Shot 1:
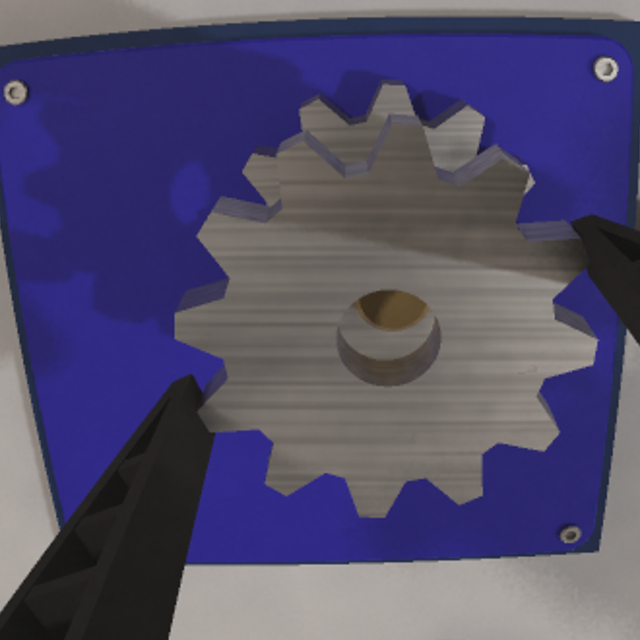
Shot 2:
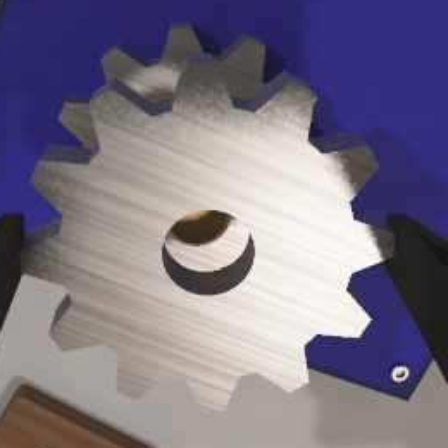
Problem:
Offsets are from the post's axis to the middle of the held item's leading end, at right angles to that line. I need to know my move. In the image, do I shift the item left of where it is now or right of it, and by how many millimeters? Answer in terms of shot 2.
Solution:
Left of it, 1.2 mm
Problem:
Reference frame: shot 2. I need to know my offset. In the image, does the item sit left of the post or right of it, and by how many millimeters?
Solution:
Right of it, 1.2 mm
